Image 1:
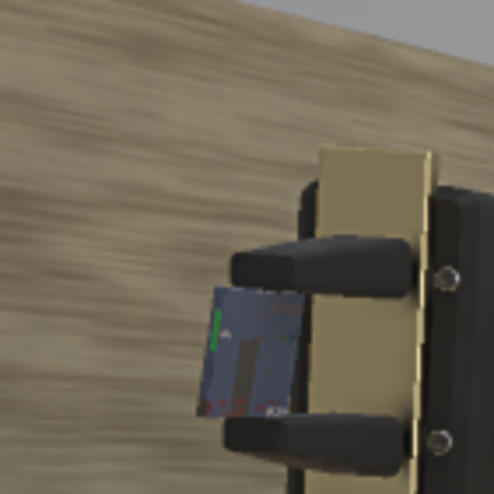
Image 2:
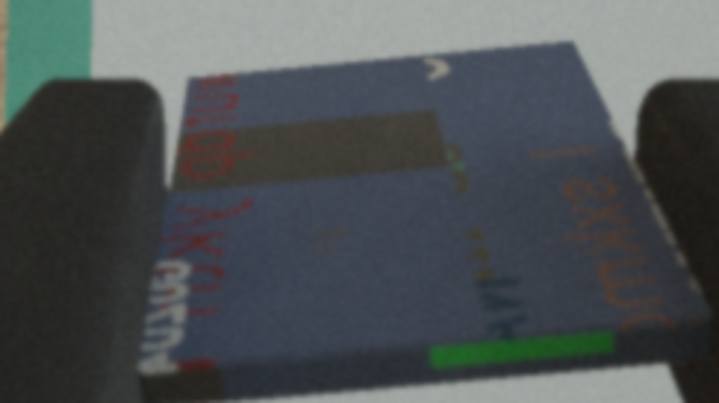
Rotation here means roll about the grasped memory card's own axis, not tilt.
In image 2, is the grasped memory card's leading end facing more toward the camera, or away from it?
Away

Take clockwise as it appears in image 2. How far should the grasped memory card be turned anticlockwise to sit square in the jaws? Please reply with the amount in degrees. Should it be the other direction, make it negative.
-6

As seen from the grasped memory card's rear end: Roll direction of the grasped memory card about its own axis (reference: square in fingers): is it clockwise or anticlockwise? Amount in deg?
Anticlockwise, 6 deg

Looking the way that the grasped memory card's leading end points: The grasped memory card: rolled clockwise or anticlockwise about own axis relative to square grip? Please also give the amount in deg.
Anticlockwise, 6 deg
